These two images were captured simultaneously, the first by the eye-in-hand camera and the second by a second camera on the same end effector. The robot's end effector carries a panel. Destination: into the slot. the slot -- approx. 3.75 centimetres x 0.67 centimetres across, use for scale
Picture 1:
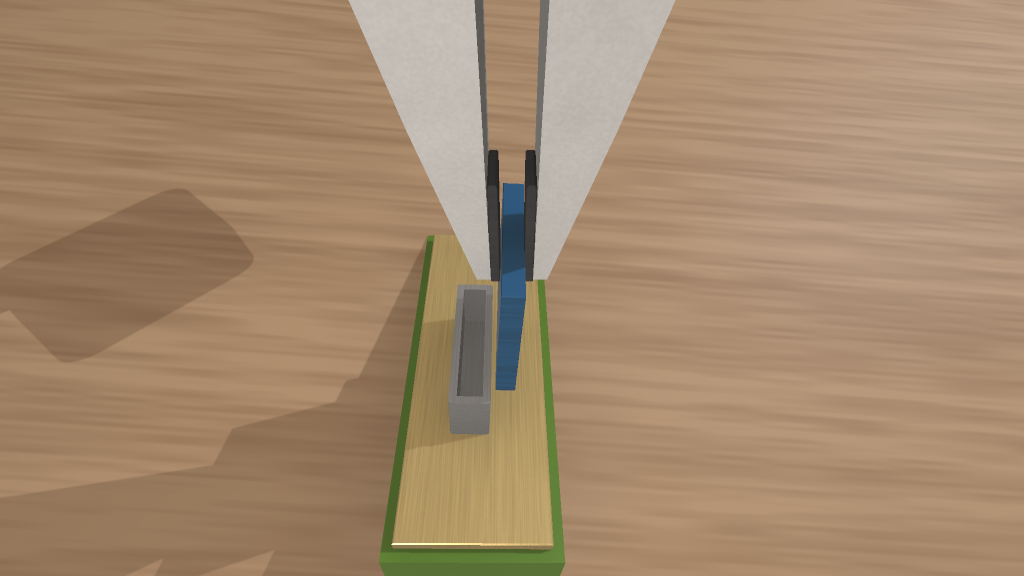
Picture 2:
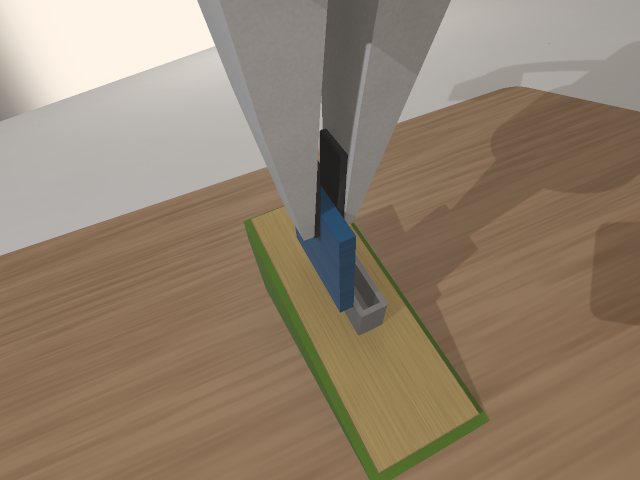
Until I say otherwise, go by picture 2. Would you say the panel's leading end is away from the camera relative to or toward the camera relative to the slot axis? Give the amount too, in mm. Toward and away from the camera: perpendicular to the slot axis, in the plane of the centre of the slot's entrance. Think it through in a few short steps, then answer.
Picture 2: leading end at (323,270), slot at (345,264)
Picture 1: leading end at (505,333), slot at (472,338)
Let g be the gap along the axis, d the offset away from picture 2's camera, and s the offset to the right in picture 2
s ≈ -8.2 mm
In picture 2 it looks -2.4 mm out along the axis: 0.53 g + 0.85 d + 0.04 s = -2.4
In picture 1 it looks 1.3 mm out along the axis: 0.61 g - 0.68 d + 0.41 s = 1.3
Solving: g = 2.9 mm, d = -4.2 mm
So: 4.2 mm toward

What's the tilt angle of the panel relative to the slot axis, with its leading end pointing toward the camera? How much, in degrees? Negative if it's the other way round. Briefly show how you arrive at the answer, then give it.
Leading end at (323,270)
20 mm back along its center line: (320,235)
If it were straight, that would be at (322,237)
The difference has a component of 2.5 px away from the camera
At about 2.55 px/mm, that's 2.5 / 2.55 = 1.0 mm
Its rear end leans asin(1.0 / 20) = 3° that way, so its leading end points toward the camera
So: 3

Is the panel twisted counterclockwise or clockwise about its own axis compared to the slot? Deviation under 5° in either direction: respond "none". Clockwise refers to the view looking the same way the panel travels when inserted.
none
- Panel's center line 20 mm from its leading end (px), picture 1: (509,287)
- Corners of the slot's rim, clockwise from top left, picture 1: (464,289), (486,289), (482,396), (456,396)
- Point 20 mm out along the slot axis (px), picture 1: (472,289)
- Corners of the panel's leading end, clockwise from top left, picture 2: (296,237), (308,233), (353,306), (340,313)
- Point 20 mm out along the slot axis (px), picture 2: (347,232)
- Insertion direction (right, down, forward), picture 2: [0.02, 0.57, 0.82]
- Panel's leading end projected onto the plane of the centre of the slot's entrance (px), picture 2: (323,274)
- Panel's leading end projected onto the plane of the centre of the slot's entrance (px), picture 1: (505,339)

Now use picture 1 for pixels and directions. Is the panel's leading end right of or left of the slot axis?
Right

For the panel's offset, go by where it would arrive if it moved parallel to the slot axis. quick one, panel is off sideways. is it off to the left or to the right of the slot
to the right
